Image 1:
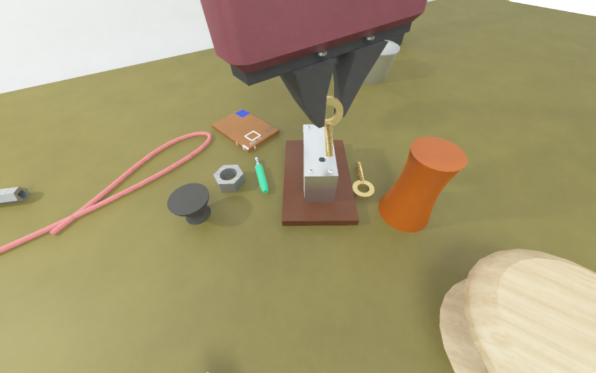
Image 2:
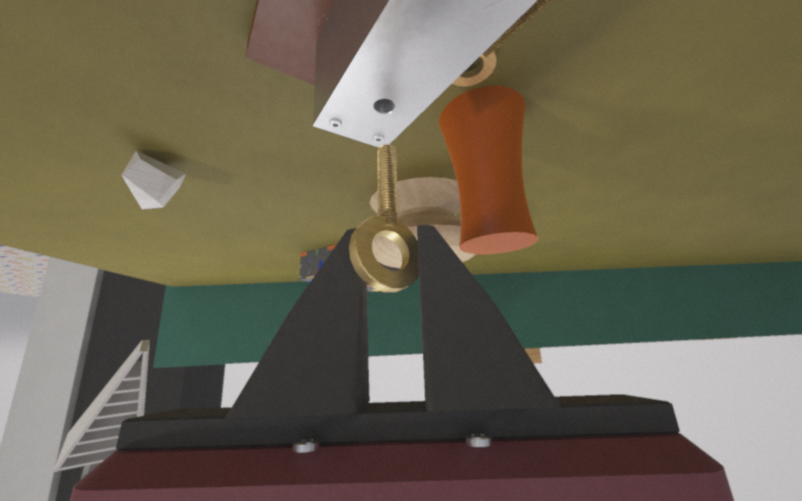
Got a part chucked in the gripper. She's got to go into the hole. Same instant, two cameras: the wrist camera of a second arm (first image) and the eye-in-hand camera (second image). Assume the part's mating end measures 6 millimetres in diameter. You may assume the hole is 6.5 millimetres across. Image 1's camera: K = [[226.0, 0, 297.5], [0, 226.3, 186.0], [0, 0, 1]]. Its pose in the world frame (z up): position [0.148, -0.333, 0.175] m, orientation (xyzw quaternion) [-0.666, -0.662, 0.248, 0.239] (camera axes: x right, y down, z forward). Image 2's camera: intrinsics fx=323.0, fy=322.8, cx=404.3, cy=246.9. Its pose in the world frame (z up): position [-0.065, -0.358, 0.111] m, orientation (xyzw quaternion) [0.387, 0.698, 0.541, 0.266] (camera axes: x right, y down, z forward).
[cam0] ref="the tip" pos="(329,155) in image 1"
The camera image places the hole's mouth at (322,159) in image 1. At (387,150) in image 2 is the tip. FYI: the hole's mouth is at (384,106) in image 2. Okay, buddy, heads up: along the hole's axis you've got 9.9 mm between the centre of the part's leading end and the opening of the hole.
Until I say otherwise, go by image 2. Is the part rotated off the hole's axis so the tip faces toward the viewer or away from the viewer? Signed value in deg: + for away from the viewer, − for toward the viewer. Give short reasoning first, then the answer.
Tip at (387,150)
30 mm back along its center line: (387,232)
If it were straight, that would be at (390,239)
The difference has a component of 5.6 px toward the viewer
At about 1.07 px/mm, that's 5.6 / 1.07 = 5.2 mm
Its tail end leans asin(5.2 / 30) = 10° that way, so its tip points away from the viewer
=> 10

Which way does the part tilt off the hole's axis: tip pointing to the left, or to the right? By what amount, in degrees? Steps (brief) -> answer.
Tip at (387,150)
30 mm back along its center line: (387,232)
If it were straight, that would be at (390,239)
The difference has a component of 2.4 px to the left
At about 3.48 px/mm, that's 2.4 / 3.48 = 0.7 mm
Its tail end leans asin(0.7 / 30) = 1° that way, so its tip points to the right
=> 1 degree right

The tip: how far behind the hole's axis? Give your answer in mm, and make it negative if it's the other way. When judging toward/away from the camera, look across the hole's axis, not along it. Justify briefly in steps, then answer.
Image 2: tip at (387,150), hole at (384,106)
Image 1: tip at (329,155), hole at (322,159)
Let g be the gap along the axis, d the offset away from image 2's camera, and s the offset to the right in image 2
s ≈ 0.4 mm
In image 2 it looks 12.8 mm out along the axis: 0.77 g + 0.64 d = 12.8
In image 1 it looks 3.2 mm out along the axis: 0.74 g - 0.52 d + 0.43 s = 3.2
Solving: g = 9.8 mm, d = 8.2 mm
=> 8.2
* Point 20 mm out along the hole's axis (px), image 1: (323,140)
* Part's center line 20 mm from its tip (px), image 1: (328,133)
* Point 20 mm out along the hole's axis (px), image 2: (386,165)
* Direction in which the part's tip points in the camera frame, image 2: [-0.03, -0.90, 0.44]
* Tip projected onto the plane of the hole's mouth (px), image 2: (386,123)
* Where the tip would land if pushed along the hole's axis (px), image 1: (328,164)
